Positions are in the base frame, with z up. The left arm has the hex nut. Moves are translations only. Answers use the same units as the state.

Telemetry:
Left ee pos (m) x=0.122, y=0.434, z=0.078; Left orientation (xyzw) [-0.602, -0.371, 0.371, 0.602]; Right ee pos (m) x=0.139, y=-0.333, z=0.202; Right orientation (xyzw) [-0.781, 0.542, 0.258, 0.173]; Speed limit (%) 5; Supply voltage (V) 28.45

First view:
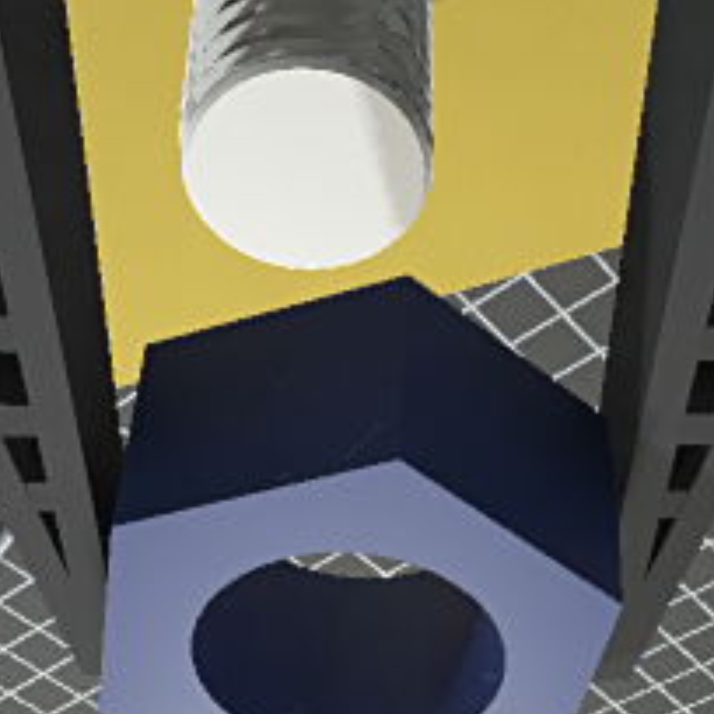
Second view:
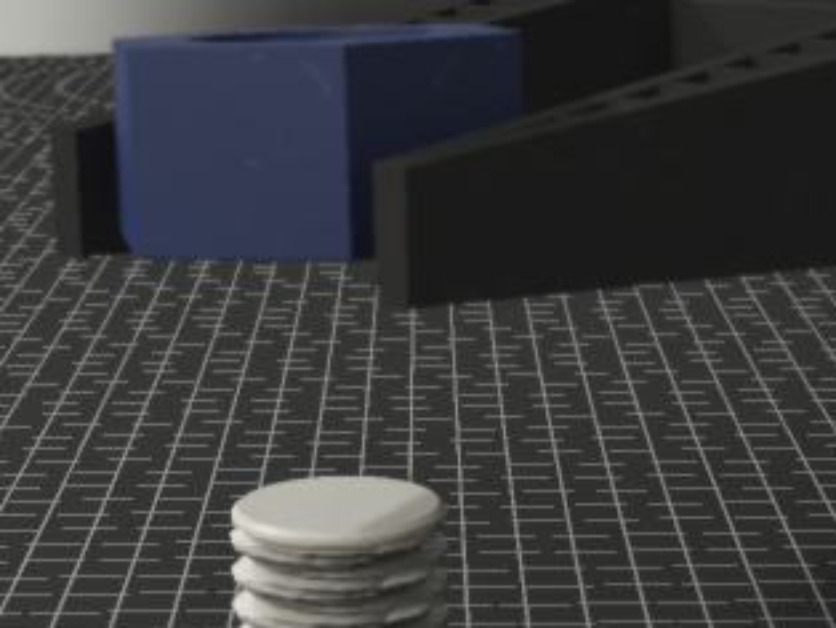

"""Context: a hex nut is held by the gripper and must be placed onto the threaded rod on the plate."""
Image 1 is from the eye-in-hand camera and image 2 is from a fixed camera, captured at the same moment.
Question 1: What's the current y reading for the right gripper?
-0.333 m
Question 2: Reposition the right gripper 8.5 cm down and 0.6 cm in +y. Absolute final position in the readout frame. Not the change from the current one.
x=0.139, y=-0.327, z=0.117
